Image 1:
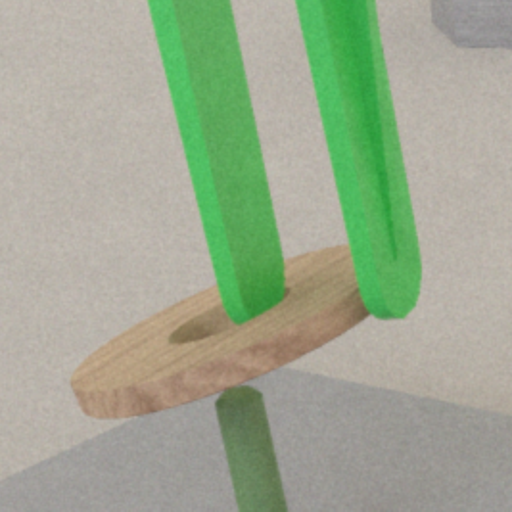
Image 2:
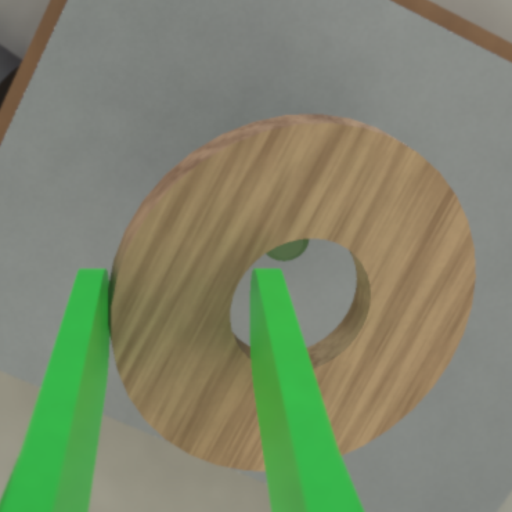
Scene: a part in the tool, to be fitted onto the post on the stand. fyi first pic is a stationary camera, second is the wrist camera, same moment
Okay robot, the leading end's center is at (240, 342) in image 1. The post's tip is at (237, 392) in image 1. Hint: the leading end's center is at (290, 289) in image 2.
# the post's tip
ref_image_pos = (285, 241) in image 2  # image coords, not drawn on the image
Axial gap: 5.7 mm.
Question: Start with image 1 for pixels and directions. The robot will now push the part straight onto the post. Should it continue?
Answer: Not yet. Swing the part's rear end 10 degrees to the right and 6 degrees toward the viewer, pivoting on its leading end. Then push it straight on.
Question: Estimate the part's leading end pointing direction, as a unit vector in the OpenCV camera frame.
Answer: [0.38, 0.92, 0.08]
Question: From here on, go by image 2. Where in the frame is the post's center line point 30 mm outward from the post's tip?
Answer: (327, 379)
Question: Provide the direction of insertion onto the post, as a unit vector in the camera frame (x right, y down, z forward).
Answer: [0.00, -0.24, 0.97]
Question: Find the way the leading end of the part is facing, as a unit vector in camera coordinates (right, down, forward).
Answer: [-0.20, -0.24, 0.95]
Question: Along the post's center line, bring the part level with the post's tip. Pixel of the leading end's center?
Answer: (284, 268)
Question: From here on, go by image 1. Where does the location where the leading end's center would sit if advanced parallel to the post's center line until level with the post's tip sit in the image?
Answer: (249, 381)
